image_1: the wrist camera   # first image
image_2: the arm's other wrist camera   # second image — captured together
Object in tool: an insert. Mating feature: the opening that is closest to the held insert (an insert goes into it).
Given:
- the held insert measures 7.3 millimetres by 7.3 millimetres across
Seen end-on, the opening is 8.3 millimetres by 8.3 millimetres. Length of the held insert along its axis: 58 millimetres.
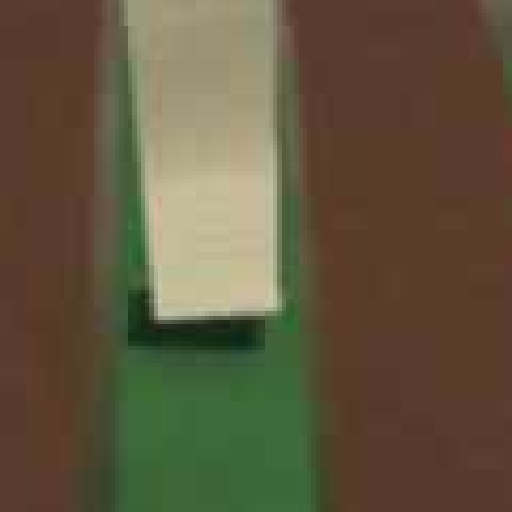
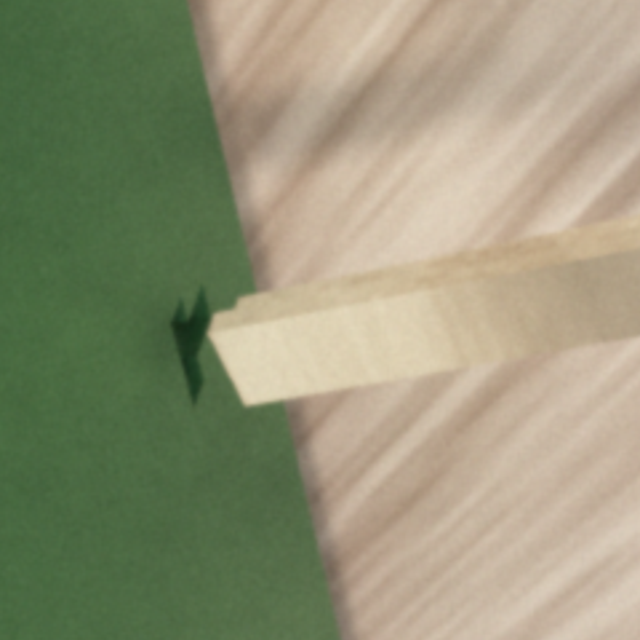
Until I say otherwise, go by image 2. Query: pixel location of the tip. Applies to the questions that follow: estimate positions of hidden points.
(236, 339)
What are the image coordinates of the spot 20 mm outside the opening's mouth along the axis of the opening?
(450, 328)
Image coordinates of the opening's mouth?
(194, 332)
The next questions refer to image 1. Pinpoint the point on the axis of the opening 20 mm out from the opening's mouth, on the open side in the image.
(253, 116)
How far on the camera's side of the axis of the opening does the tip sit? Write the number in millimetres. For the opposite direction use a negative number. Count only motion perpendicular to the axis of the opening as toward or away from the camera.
-0.3
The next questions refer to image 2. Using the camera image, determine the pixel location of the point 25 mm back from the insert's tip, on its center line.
(552, 277)
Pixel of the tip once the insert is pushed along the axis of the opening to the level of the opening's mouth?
(197, 339)
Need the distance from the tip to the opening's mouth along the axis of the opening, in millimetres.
3.2 mm
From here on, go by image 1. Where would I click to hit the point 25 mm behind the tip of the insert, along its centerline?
(202, 33)
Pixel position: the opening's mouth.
(194, 280)
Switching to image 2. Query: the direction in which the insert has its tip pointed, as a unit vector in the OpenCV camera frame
[-0.87, 0.24, 0.42]
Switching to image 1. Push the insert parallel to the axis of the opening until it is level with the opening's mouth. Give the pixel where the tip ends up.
(206, 280)
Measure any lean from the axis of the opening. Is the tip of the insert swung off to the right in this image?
Yes.
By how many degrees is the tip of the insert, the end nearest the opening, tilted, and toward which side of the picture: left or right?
10.8° to the right
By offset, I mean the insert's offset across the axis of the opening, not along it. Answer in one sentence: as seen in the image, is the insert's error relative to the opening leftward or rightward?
Its error is rightward.
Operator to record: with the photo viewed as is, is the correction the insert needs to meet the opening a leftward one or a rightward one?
Leftward
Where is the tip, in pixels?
(215, 255)
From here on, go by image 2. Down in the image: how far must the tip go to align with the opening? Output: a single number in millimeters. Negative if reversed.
-0.5
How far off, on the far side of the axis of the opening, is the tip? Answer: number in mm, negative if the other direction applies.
+0.5
